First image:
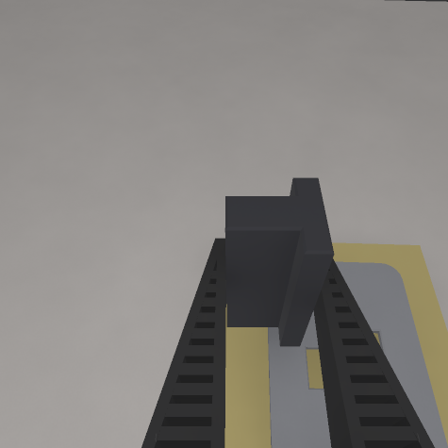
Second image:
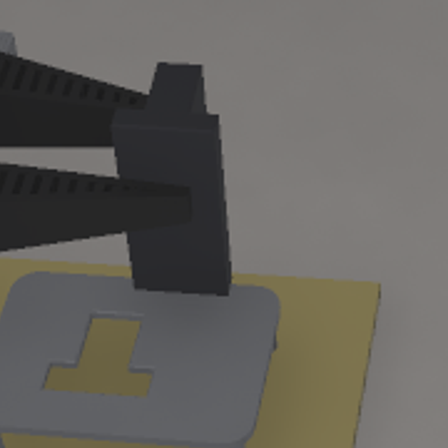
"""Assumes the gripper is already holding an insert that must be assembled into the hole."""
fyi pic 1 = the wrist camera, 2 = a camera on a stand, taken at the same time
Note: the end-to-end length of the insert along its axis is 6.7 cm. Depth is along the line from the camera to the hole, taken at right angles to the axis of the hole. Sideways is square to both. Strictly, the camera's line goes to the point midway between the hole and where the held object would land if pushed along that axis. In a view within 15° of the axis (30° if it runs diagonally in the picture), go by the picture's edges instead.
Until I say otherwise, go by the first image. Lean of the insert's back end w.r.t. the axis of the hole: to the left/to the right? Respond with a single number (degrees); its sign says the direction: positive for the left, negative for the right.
+1.3

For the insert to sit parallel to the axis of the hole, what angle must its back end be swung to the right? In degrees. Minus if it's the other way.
+1.3

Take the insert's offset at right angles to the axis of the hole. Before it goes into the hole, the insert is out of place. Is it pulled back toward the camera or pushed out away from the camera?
Pushed out

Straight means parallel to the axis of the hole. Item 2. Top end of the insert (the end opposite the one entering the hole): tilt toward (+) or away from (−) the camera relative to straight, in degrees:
-1.8°

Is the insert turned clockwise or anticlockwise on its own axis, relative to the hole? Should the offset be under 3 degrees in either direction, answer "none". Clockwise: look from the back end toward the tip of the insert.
none

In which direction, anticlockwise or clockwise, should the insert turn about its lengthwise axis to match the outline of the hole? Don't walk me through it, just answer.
Clockwise
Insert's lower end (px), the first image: [261, 313]
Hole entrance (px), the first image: [347, 368]
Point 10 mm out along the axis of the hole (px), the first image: [354, 360]
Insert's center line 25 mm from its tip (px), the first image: [265, 283]
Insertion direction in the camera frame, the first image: [-0.01, 0.60, 0.80]
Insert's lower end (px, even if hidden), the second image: [189, 261]
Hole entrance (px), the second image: [105, 351]
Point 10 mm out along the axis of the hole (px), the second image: [100, 329]
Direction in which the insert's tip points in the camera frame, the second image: [0.01, 0.65, 0.76]
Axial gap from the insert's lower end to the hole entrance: 6 mm
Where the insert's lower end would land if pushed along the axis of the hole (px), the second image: [191, 273]
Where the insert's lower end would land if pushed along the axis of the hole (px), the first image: [260, 318]
